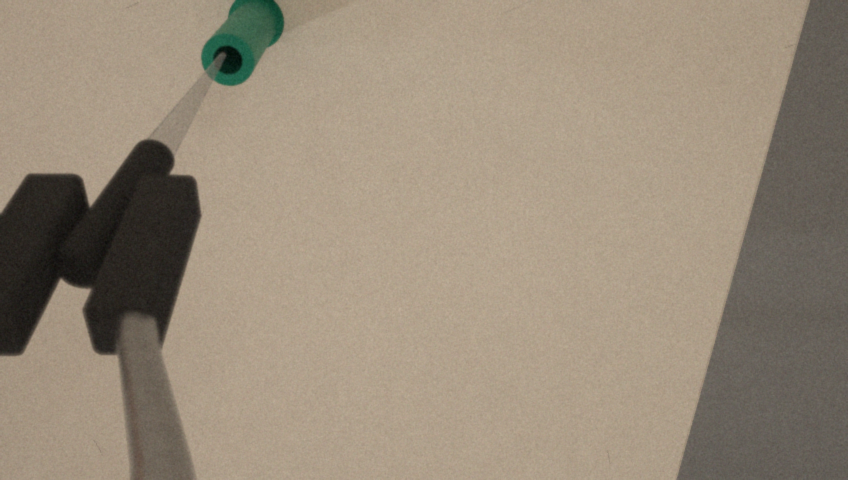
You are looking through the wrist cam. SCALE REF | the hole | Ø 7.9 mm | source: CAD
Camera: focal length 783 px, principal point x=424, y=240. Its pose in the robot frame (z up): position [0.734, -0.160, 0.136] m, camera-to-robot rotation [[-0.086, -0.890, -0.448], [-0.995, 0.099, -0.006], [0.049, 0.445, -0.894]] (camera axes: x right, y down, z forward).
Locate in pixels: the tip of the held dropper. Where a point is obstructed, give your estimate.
x=223, y=54
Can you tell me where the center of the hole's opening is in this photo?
x=227, y=60
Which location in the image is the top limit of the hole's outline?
x=226, y=45
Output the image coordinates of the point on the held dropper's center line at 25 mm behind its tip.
x=194, y=97
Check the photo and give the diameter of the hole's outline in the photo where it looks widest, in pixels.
31
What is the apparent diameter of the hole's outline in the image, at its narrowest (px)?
28
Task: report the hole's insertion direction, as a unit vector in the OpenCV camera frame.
[-0.05, -0.45, 0.89]
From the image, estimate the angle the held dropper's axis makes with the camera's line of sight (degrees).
28
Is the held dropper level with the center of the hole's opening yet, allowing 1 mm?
No
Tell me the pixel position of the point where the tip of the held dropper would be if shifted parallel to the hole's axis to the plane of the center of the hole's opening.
x=228, y=47
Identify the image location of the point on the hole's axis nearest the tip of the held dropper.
x=222, y=67
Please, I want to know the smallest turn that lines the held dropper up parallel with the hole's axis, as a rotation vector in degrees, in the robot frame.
[7, 9, 0]
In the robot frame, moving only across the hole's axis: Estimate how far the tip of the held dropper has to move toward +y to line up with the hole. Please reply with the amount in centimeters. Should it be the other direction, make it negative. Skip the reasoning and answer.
0.1
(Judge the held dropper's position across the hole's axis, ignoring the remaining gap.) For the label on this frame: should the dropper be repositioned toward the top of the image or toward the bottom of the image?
Bottom
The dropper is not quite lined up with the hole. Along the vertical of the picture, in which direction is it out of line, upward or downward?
Upward
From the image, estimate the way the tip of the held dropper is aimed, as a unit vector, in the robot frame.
[0.15, -0.12, -0.98]
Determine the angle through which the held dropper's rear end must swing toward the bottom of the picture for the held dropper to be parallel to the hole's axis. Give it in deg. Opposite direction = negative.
-9
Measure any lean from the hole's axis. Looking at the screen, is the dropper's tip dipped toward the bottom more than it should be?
No
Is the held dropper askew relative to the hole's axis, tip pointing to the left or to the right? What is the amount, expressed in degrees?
6° right
